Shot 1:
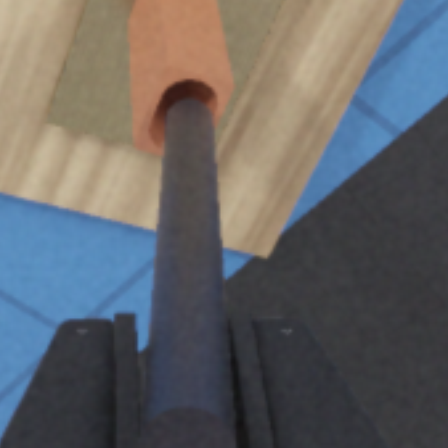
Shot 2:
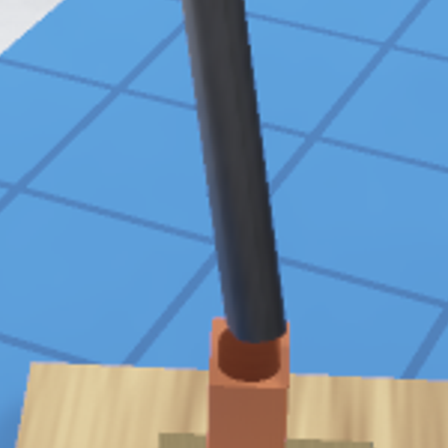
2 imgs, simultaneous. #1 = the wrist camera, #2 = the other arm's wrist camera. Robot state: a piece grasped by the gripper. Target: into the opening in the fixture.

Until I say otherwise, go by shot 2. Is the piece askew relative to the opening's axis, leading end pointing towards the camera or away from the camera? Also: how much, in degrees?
14 deg towards
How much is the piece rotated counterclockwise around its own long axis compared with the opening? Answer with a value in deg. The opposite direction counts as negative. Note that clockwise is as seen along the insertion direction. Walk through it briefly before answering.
Across its leading end, its midline runs from (231, 332) to (280, 321)
Matched to the opening, that would run from (230, 329) to (282, 324)
So it's rolled about 18° counterclockwise
So: +18
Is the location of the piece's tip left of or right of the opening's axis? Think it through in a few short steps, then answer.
Leading end at (256, 326), opening at (249, 352)
Gap along the axis ≈ 5.2 mm
Pushed straight in, it lands at (255, 354)
Its miss has a component of 5.5 px right
Scale that way ≈ 6.37 px/mm
Offset = 5.5 / 6.37 = 0.9 mm
So: right
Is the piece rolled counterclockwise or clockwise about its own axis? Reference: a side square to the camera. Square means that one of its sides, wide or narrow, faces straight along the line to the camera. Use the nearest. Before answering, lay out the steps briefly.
Across its leading end, its midline runs from (231, 332) to (280, 321)
Square to the camera, that would run from (230, 330) to (281, 323)
So it's rolled about 13° counterclockwise
So: counterclockwise
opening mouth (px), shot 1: (183, 116)
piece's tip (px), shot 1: (189, 137)
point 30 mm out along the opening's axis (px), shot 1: (196, 232)
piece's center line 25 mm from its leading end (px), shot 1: (188, 194)
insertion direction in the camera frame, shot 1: [0.00, -0.50, 0.87]
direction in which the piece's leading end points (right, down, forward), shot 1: [0.08, -0.23, 0.97]
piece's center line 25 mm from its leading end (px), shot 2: (235, 175)
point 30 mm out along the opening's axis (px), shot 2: (256, 190)
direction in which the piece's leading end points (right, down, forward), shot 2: [0.14, 0.95, 0.26]
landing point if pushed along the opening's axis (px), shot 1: (186, 119)
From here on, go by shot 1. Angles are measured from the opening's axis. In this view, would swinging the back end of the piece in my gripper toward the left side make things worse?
Yes
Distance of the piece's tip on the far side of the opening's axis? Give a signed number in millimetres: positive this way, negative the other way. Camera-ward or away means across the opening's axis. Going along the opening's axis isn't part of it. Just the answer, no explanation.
+0.8
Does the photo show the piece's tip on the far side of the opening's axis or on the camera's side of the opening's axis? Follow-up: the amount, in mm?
0.8 mm to the far side
